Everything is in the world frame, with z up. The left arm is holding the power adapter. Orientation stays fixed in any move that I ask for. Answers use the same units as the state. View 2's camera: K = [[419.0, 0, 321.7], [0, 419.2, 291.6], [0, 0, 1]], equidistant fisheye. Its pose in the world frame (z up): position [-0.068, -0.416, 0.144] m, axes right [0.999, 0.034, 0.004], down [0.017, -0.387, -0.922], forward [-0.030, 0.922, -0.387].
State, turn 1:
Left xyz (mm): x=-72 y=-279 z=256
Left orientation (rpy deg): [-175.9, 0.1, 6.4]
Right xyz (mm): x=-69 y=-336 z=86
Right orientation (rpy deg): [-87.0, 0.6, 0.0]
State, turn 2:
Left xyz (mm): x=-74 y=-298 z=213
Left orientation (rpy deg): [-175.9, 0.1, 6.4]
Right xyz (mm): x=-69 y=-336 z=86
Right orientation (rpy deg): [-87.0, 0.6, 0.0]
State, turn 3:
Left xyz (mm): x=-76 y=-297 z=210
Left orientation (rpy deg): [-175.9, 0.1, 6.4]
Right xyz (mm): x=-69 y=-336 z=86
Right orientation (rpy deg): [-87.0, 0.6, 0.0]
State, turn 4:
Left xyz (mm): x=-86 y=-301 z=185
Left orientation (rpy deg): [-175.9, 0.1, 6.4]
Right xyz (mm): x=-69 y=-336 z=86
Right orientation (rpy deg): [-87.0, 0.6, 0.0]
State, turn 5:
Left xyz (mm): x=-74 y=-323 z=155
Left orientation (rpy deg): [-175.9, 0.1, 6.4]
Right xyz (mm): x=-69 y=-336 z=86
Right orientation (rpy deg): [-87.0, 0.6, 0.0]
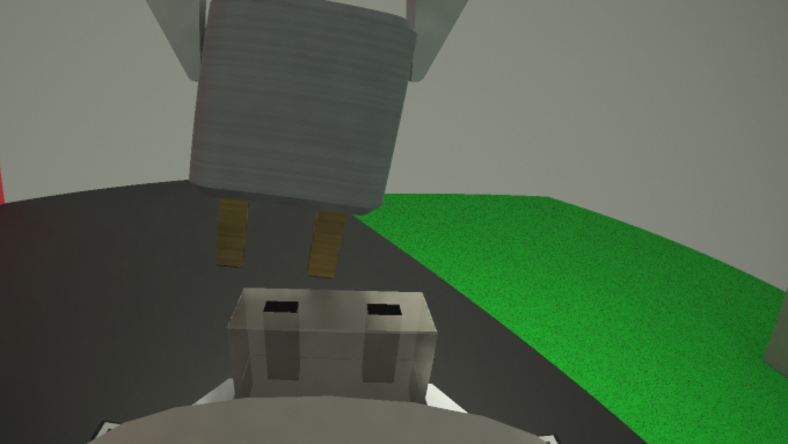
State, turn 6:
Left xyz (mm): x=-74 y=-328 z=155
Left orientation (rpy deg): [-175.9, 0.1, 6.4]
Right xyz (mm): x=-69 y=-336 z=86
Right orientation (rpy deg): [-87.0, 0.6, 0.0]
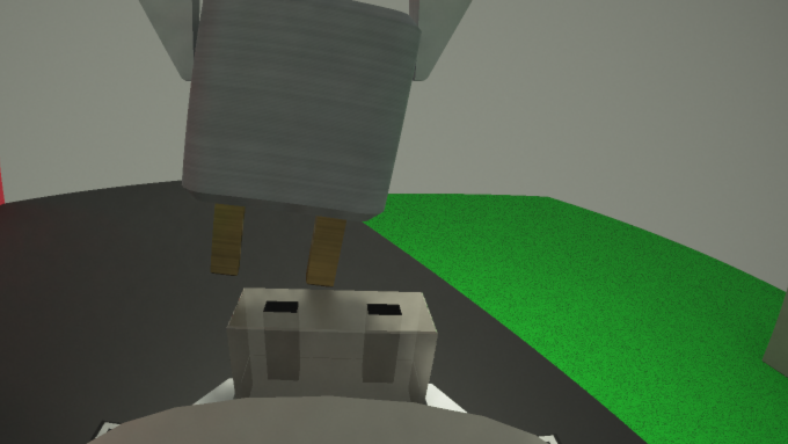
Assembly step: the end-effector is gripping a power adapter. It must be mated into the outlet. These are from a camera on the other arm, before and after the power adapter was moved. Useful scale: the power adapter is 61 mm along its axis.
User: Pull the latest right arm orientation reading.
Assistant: [-87.0, 0.6, 0.0]
